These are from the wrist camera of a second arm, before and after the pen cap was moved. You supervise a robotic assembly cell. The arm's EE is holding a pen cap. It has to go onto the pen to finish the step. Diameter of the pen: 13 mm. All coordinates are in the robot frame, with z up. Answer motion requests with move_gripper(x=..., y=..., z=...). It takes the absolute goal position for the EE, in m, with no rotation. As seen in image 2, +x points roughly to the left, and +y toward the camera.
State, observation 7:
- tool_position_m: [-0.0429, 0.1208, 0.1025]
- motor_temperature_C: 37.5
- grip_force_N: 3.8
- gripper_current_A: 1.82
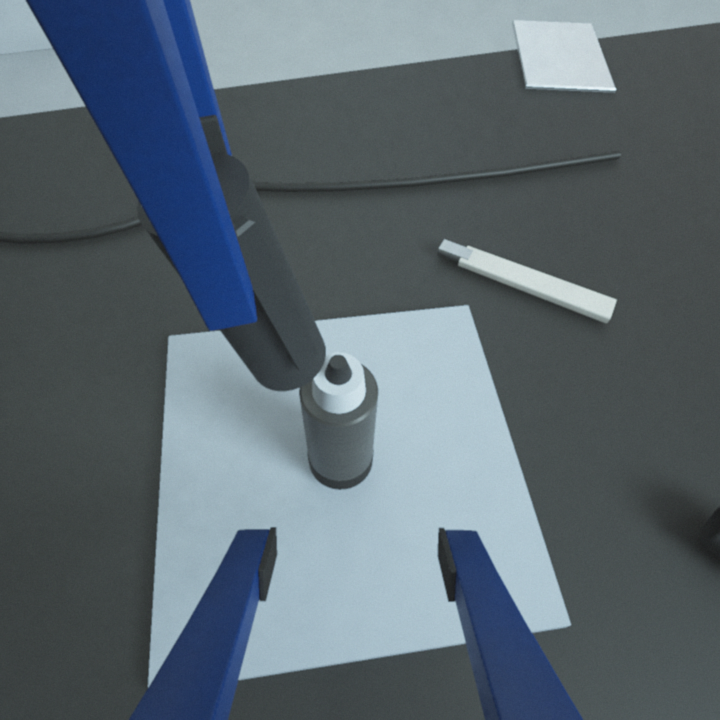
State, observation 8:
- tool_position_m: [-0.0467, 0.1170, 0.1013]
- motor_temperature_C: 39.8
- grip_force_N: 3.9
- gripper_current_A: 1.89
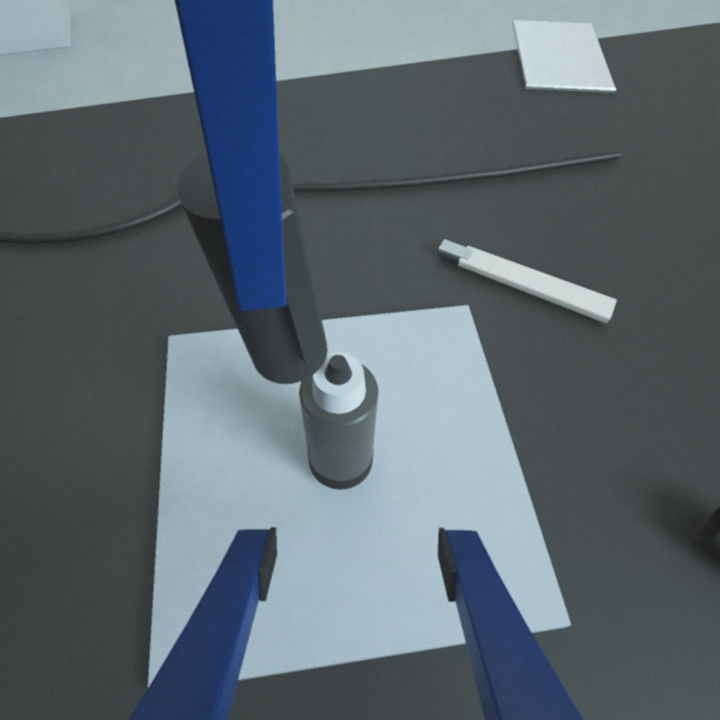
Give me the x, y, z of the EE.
[-0.0467, 0.1170, 0.1013]
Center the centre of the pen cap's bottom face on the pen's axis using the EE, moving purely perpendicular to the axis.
move_gripper(x=-0.0569, y=0.1158, z=0.1013)
